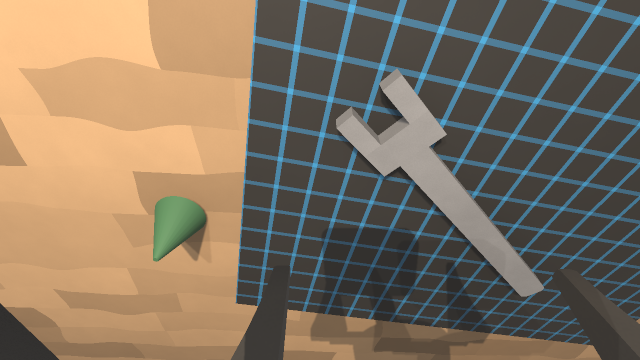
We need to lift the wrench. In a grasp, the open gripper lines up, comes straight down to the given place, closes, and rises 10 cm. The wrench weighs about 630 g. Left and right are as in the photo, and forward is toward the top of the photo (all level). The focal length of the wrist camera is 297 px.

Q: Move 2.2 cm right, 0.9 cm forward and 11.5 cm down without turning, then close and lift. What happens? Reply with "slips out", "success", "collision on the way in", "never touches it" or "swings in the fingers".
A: swings in the fingers

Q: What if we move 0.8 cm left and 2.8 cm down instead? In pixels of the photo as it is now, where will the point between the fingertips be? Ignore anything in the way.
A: (382, 209)

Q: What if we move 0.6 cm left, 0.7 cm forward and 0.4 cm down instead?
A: (403, 245)

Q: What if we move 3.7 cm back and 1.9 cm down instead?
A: (393, 286)
